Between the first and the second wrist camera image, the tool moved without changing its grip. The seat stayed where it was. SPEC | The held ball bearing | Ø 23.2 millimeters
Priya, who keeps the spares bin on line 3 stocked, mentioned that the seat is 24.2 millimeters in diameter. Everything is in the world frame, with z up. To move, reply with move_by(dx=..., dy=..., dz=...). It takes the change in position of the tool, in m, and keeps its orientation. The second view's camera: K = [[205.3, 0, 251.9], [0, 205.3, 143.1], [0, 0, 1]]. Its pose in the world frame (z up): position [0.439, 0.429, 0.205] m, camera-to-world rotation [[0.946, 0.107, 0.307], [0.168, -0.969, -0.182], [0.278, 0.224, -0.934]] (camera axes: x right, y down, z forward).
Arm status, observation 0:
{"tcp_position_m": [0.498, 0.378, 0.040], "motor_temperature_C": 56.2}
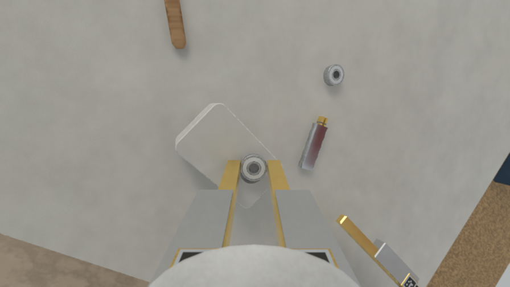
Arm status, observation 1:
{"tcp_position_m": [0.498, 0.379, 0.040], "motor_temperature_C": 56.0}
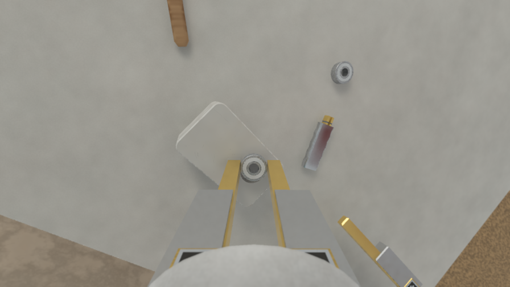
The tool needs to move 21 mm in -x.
move_by(dx=-0.021, dy=0.000, dz=0.000)
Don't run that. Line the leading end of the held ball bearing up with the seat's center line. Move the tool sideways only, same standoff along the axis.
move_by(dx=0.002, dy=-0.006, dz=0.000)
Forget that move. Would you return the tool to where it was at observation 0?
move_by(dx=0.000, dy=-0.001, dz=0.000)
